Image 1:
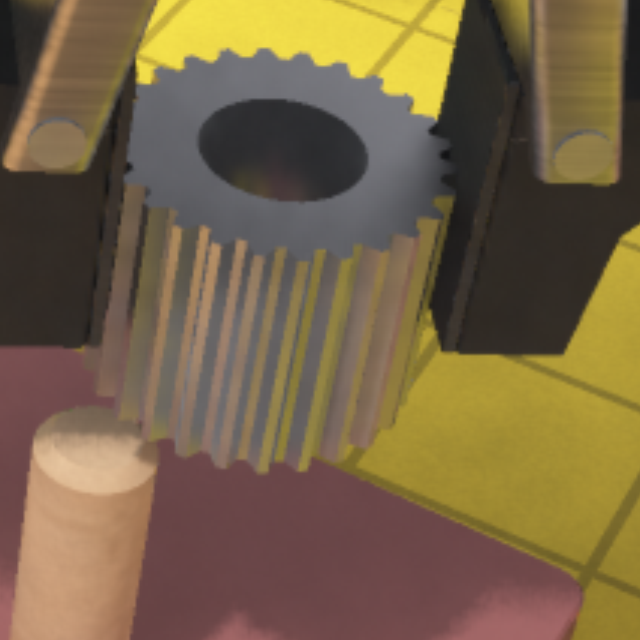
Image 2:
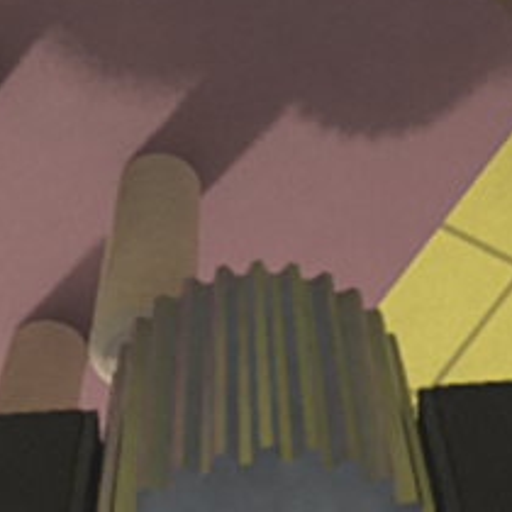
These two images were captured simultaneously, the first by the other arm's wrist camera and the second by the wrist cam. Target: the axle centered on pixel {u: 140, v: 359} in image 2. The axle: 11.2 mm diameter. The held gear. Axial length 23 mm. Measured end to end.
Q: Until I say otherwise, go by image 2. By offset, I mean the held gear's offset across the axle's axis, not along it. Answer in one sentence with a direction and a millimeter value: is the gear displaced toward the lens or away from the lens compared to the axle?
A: It is displaced 3.5 mm toward the lens.

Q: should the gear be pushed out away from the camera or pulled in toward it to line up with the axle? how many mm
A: pushed out away from the camera, 3.5 mm

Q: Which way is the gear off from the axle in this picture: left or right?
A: right

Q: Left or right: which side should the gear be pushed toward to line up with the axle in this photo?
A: left

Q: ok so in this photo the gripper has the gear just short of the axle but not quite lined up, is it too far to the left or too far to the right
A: too far to the right
